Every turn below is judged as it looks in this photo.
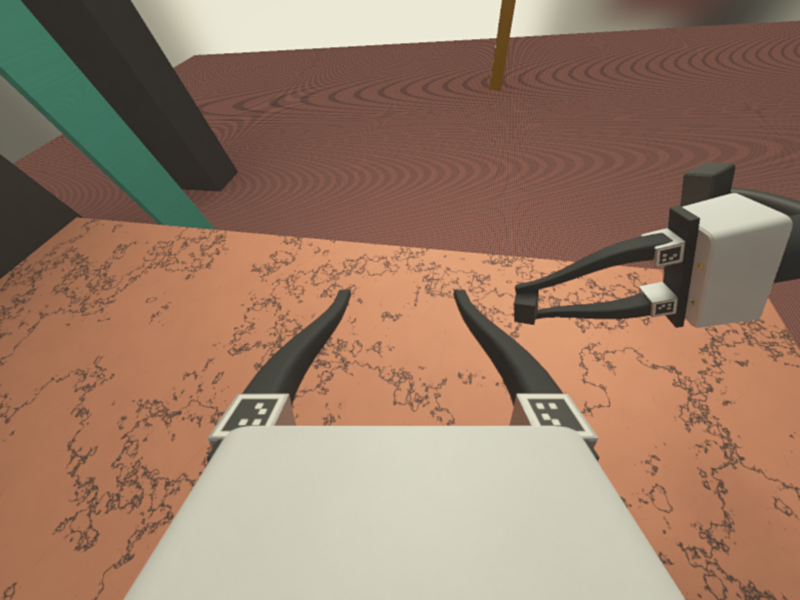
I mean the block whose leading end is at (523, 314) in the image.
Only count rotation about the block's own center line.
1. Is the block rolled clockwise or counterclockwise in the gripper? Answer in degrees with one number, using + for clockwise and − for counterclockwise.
10
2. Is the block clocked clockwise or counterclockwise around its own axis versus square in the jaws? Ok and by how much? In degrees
Clockwise, 10 deg
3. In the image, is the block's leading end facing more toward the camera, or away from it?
Toward
